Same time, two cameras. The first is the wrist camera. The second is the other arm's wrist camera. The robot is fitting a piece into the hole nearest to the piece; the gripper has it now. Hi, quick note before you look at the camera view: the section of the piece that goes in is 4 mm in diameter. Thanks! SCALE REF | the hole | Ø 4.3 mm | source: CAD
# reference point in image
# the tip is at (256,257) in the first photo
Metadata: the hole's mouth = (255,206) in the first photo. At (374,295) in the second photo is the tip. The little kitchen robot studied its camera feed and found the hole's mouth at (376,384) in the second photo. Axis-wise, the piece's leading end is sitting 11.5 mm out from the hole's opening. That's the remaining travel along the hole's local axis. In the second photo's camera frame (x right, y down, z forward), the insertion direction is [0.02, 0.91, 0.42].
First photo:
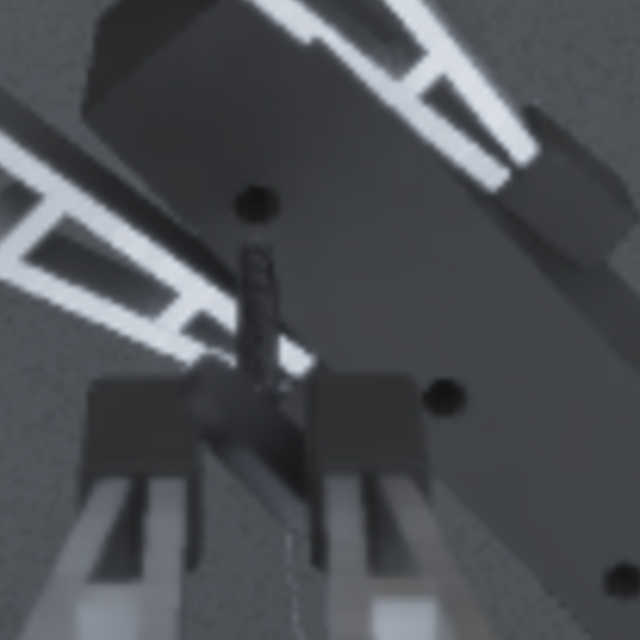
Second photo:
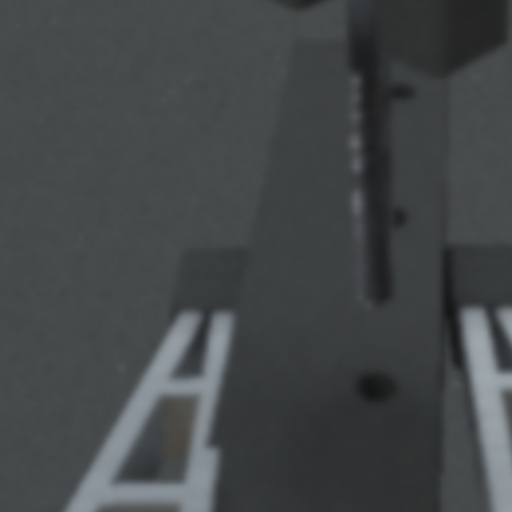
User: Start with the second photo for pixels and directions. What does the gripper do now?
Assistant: It's lined up and straight, so push it straight in.
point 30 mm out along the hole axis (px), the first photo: (257,349)
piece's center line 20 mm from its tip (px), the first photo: (257,357)
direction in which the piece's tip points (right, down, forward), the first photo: [-0.02, -0.27, 0.96]
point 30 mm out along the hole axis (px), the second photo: (371,139)
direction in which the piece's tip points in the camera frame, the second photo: [0.02, 0.91, 0.42]
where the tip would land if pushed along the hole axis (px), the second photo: (376,384)
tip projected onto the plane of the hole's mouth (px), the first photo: (255,206)
